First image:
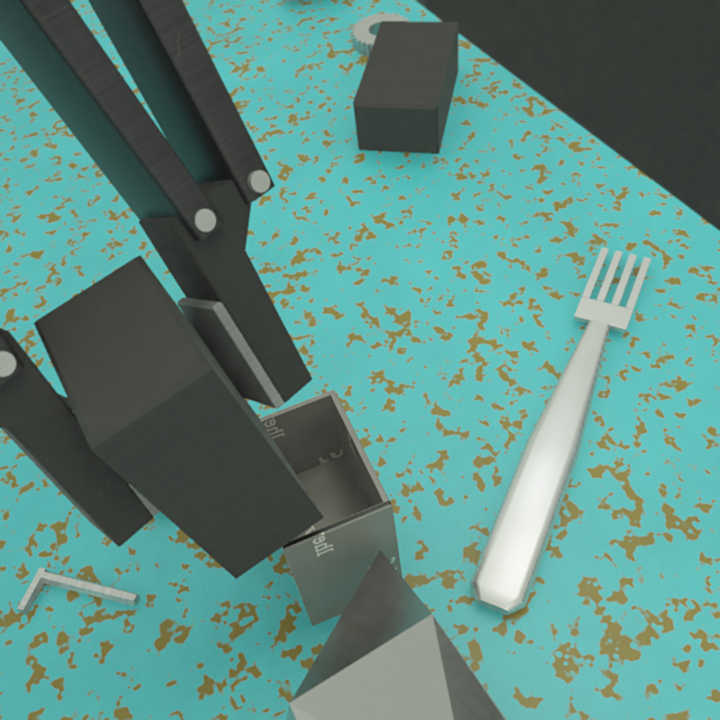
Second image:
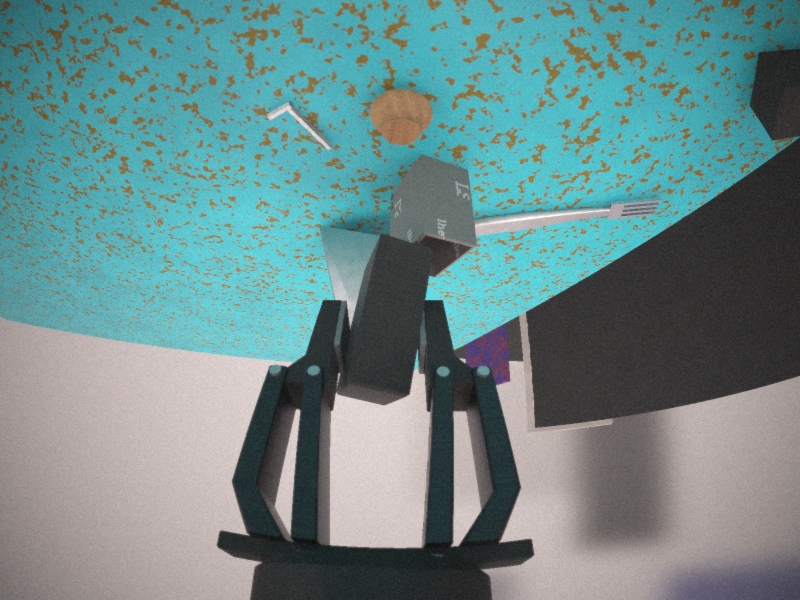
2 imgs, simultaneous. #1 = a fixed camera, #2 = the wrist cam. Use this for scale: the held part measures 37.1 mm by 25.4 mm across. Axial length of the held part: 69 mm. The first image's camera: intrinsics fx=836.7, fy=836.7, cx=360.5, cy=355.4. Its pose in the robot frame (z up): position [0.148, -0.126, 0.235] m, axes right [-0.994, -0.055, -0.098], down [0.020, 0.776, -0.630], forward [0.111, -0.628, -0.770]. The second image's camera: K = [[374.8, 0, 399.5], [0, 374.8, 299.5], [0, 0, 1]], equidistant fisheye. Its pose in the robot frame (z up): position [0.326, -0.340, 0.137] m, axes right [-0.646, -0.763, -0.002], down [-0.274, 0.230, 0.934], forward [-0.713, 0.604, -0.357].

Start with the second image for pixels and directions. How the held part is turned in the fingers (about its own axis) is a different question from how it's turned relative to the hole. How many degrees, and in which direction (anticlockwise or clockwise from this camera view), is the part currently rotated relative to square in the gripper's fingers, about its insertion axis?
16°, clockwise
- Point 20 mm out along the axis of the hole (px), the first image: [298, 420]
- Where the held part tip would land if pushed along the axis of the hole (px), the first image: [251, 499]
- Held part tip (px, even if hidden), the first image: [249, 494]
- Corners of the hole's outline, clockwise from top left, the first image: [243, 428], [330, 394], [383, 502], [287, 542]

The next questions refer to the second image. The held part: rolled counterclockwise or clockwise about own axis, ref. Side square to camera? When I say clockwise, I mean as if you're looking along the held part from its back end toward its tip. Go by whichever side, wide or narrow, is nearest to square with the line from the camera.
Clockwise
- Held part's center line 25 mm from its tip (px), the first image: [209, 449]
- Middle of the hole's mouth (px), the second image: [430, 257]
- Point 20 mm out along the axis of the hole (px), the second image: [432, 294]

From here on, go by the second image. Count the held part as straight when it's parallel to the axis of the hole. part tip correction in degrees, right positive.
-10

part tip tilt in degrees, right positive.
10
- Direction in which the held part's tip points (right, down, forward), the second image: [0.17, -0.89, 0.41]

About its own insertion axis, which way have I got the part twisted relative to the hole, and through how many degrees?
Counterclockwise, through 8 degrees.
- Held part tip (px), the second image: [396, 258]
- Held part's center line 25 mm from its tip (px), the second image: [387, 303]

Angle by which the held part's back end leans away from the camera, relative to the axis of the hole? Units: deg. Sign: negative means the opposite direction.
-4

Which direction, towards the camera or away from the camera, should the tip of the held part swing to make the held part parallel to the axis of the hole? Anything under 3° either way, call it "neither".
Towards
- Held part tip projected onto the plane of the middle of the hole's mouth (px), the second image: [396, 253]
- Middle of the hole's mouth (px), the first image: [310, 463]

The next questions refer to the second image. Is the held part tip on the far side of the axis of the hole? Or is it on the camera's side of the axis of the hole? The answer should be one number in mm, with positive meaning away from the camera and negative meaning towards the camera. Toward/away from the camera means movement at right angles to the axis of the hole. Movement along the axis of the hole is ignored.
-5

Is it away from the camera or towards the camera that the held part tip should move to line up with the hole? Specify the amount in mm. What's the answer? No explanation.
5 mm away

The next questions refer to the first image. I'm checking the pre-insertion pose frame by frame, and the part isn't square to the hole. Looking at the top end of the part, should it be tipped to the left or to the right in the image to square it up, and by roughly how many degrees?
To the right, about 10°
